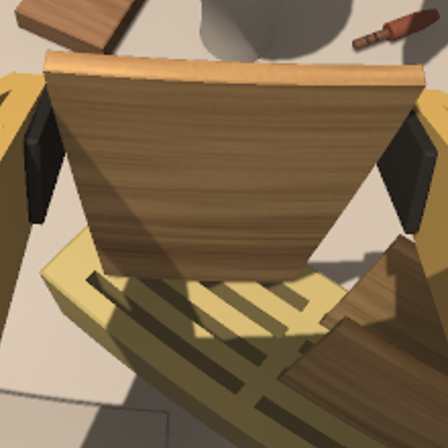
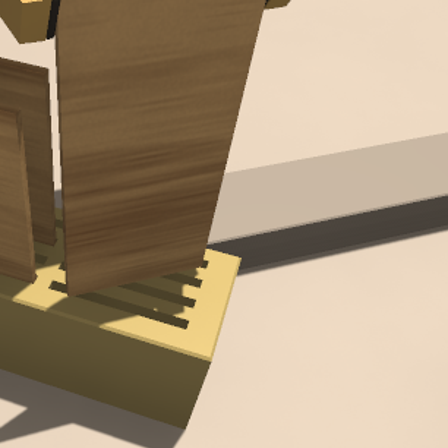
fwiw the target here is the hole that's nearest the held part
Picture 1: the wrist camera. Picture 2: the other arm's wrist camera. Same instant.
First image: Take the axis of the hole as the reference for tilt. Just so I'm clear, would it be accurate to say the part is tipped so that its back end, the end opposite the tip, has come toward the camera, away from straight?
Yes
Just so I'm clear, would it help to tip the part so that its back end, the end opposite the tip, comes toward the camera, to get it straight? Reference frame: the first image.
No
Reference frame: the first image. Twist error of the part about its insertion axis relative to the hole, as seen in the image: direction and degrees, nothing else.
counterclockwise 37°
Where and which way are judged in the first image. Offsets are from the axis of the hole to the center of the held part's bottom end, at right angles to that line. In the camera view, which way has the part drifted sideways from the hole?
To the left
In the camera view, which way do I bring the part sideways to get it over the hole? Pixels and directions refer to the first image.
To the right
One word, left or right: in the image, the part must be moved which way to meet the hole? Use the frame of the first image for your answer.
right
